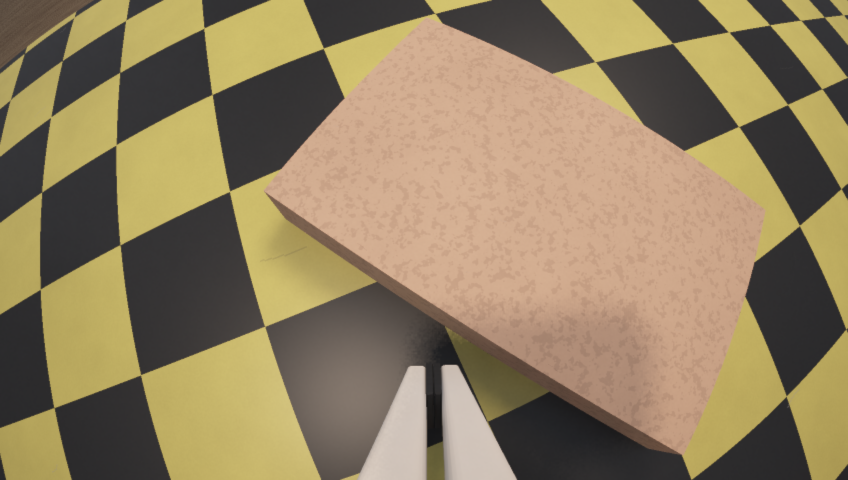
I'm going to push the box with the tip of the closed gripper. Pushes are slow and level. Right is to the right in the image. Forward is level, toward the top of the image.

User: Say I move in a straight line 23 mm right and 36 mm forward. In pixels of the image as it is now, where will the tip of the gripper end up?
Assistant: (502, 269)

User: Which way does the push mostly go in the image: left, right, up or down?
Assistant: up

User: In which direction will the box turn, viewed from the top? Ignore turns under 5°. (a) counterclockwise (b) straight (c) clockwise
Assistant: b
